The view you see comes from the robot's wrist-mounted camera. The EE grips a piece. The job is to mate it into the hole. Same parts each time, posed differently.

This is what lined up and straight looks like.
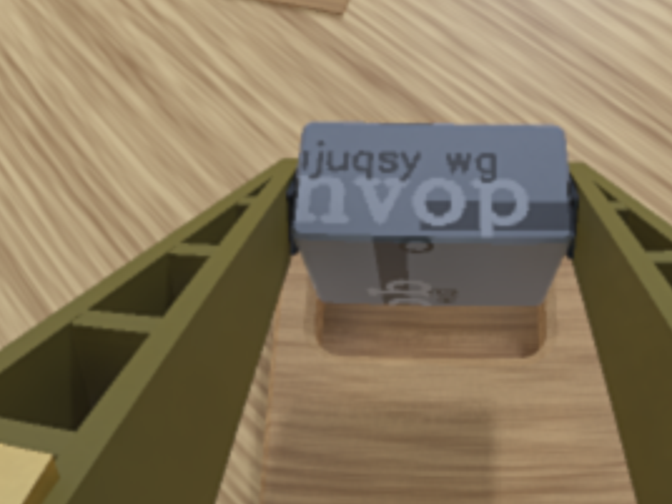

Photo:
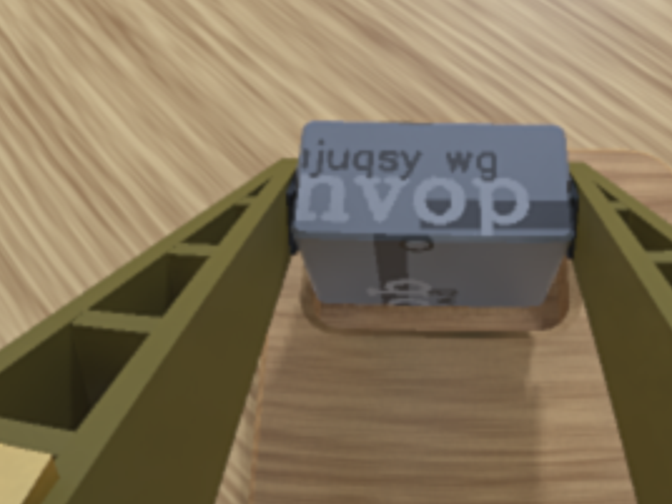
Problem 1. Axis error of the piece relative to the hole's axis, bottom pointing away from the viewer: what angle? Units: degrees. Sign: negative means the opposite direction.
0
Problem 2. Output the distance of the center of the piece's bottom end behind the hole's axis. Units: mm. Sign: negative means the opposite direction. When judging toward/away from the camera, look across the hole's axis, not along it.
-1.4
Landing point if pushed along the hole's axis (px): (430, 264)

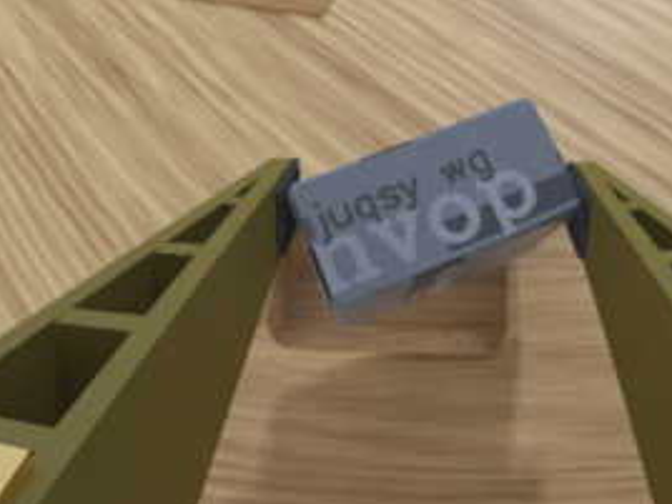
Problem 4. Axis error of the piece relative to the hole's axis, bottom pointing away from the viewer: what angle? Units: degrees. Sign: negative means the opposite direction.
16
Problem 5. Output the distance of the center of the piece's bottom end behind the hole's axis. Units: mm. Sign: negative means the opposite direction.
1.0
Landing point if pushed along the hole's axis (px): (427, 268)

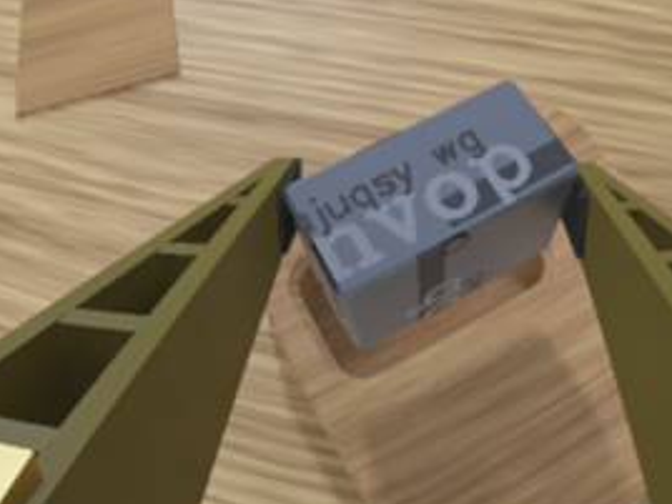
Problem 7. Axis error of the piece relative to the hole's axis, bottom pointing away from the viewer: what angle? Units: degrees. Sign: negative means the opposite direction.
0
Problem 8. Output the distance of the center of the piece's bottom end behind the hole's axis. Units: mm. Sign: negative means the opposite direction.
-2.9
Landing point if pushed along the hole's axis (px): (431, 286)

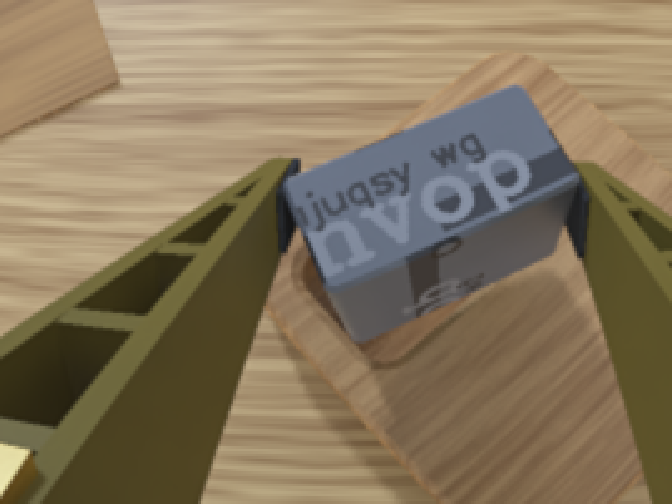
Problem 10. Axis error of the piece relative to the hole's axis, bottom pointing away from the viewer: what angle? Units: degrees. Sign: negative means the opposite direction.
-1
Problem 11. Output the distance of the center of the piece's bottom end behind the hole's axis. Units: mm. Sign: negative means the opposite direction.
-6.2
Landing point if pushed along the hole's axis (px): (433, 271)

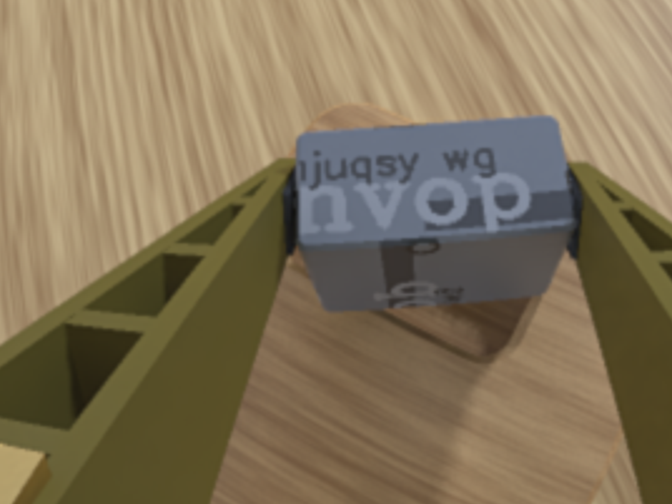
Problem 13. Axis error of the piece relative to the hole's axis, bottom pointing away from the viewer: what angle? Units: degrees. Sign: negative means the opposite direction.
0
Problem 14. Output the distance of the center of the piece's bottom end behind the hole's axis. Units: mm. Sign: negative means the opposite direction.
-3.9
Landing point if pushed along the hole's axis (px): (431, 262)

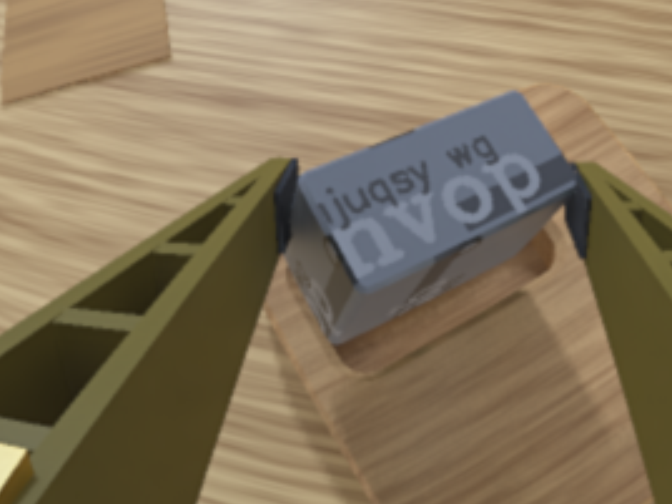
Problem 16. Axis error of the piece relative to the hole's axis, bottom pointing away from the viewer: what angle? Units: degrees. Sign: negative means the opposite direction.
0
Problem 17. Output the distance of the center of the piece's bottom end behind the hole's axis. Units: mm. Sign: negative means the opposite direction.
-2.1
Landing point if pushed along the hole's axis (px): (404, 271)

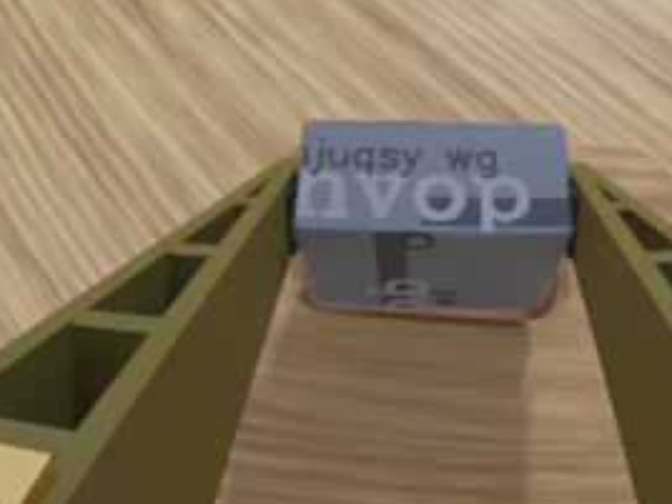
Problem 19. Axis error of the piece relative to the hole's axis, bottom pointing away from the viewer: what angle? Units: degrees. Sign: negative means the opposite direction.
-2
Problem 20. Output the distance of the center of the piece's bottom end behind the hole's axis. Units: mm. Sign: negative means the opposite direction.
-4.9
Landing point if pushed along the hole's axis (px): (430, 266)
